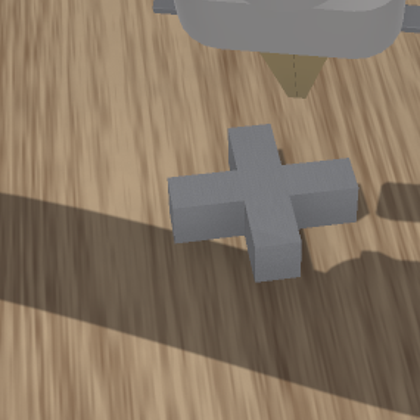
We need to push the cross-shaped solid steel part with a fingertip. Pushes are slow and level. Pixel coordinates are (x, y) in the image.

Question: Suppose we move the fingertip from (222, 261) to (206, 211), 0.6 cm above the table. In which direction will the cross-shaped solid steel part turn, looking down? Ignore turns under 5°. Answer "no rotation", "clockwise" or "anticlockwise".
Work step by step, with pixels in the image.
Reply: In the image, it goes mostly up.
The center of mass is at (263, 200). Projected to the push's height, it's at (262, 210).
The push's line passes left of the center of mass.
Pushing up, left of the center of mass, turns it clockwise.
Answer: clockwise
